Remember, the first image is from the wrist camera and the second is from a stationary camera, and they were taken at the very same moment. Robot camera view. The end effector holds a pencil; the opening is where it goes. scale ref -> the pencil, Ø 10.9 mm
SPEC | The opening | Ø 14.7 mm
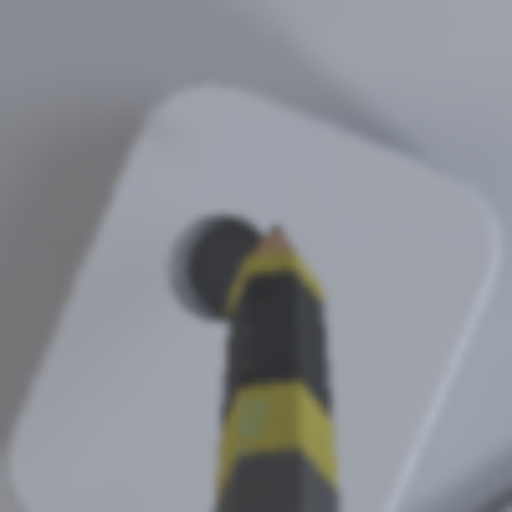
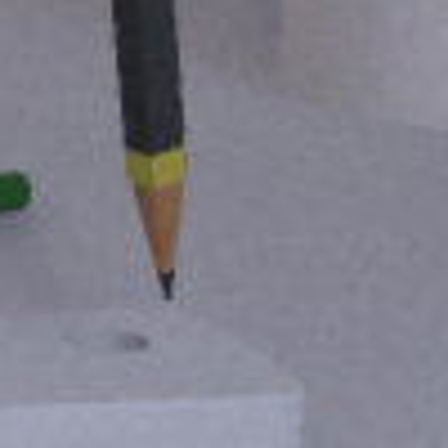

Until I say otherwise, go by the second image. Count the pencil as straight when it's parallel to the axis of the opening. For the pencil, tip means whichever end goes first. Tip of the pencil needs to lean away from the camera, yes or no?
No
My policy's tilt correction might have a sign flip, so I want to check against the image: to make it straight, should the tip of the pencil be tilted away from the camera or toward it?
The tip should be tilted toward the camera.
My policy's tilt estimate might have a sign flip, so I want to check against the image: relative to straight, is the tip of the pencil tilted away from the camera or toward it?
The tip is tilted away from the camera.
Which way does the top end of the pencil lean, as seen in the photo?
Left
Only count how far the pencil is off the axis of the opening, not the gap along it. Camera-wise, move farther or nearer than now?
Farther
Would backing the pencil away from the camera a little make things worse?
No
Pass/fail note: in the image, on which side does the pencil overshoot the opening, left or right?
Right
